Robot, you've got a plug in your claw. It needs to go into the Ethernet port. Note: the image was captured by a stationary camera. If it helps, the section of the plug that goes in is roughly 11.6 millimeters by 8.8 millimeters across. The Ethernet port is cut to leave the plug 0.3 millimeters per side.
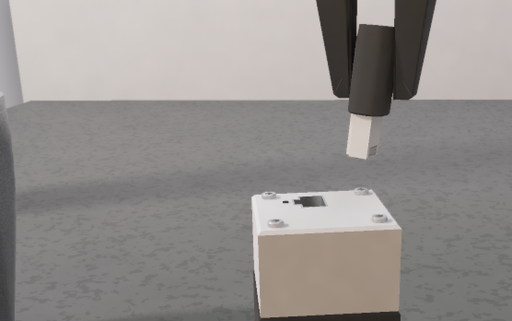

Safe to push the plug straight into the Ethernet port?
No. Tilt the plug's back end 6° left and 2° to the near side, pivoting on its bottom. Twist it 30° counterclockwise, as seen from its back end. Shift the plug 16.9 mm left and 33.1 mm to the near side. Then slide it straight in.
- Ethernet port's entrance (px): [312, 201]
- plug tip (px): [363, 156]
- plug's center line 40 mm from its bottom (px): [378, 38]
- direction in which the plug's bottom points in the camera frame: [-0.08, 0.94, 0.34]
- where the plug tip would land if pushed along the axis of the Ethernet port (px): [362, 176]
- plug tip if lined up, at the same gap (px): [312, 179]
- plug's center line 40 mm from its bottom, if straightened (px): [365, 38]
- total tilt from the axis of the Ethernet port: 7°
